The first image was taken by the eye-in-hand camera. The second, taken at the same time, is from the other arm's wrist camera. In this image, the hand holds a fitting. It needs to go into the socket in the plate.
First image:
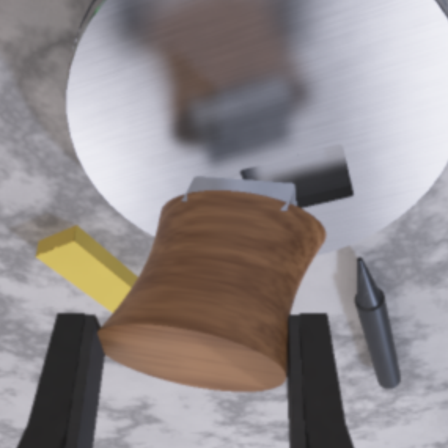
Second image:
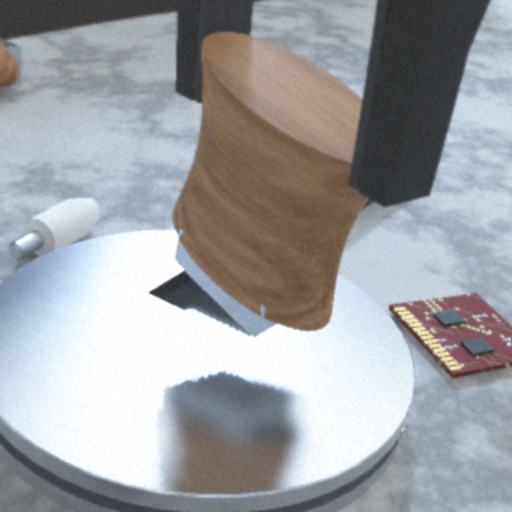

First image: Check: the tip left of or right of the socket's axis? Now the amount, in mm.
Left, 14.1 mm
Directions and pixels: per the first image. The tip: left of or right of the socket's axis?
Left
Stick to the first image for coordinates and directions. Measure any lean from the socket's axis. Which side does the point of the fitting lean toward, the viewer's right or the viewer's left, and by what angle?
The viewer's right, 15.3°
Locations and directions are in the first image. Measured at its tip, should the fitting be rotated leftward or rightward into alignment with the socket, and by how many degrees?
Leftward, 15.3°
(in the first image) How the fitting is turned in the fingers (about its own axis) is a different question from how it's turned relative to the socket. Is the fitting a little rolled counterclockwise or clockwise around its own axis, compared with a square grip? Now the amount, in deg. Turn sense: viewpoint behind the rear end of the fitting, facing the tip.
Counterclockwise, 6.9 deg
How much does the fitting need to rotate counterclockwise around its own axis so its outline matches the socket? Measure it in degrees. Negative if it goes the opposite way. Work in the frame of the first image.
11.1
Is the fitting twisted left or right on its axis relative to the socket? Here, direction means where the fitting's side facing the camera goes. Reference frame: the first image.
Right
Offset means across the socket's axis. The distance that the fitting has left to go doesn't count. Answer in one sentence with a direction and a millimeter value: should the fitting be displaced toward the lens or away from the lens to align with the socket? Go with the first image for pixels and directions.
It should be displaced 6.5 mm away from the lens.
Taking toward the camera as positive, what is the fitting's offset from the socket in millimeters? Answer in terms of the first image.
6.5 mm
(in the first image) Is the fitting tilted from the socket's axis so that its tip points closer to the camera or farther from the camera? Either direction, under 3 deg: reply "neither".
Farther
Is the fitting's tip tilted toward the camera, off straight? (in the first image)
No.
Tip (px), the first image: [248, 206]
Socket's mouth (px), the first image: [298, 183]
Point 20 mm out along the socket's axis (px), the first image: [301, 237]
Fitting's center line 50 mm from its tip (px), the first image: [188, 353]
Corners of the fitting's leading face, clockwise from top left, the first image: [197, 175], [293, 183], [296, 236], [208, 227]
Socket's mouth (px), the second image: [218, 299]
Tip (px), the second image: [243, 283]
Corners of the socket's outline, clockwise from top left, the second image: [145, 292], [194, 263], [290, 305], [244, 340]
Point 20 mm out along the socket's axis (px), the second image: [226, 226]
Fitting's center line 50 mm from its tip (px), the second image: [294, 101]
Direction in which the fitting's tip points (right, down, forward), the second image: [-0.08, 0.62, 0.78]
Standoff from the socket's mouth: 13.9 mm
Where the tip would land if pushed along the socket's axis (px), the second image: [236, 334]
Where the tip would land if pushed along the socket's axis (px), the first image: [248, 169]
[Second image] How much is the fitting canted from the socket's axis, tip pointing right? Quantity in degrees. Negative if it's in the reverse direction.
-5.7
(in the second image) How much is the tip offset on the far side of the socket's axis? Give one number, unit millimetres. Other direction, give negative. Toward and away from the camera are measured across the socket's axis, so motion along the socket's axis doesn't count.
-14.6
